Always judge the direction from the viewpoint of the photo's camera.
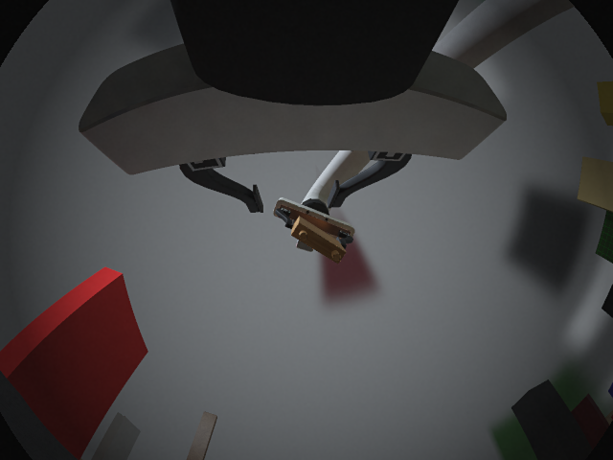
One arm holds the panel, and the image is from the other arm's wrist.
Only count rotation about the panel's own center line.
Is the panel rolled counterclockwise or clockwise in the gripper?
clockwise
